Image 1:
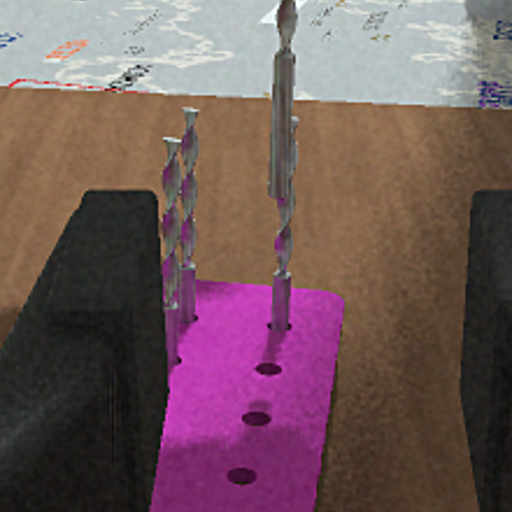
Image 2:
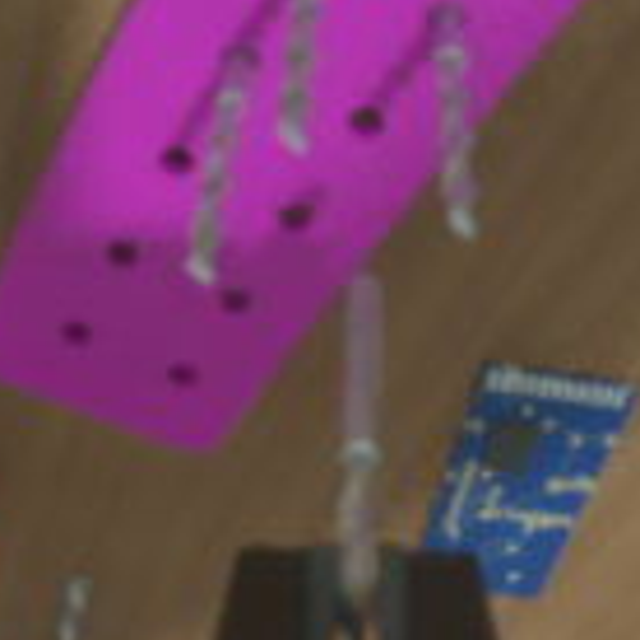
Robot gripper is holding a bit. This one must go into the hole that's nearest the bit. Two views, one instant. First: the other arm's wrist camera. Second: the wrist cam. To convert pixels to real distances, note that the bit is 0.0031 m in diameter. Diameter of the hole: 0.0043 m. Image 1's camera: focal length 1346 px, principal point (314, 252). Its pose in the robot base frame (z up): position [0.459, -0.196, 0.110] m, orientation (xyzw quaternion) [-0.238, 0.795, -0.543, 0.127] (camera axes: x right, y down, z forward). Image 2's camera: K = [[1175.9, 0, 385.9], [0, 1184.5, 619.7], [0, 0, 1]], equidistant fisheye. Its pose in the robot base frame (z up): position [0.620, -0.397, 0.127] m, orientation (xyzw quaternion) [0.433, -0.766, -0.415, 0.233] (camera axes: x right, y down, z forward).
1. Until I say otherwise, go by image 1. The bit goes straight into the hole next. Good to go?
Yes. It's lined up and straight, so guide it straight in.
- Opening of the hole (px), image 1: (268, 369)
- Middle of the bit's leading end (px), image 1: (277, 196)
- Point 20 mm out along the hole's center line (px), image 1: (274, 252)
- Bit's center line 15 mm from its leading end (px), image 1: (282, 99)
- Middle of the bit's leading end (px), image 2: (363, 284)
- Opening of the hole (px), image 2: (366, 122)
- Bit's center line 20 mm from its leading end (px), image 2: (360, 441)
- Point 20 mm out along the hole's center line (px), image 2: (363, 229)
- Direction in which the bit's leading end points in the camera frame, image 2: [0.00, -0.84, 0.55]
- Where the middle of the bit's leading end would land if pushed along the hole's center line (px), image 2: (368, 119)
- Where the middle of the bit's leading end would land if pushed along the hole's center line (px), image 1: (269, 368)
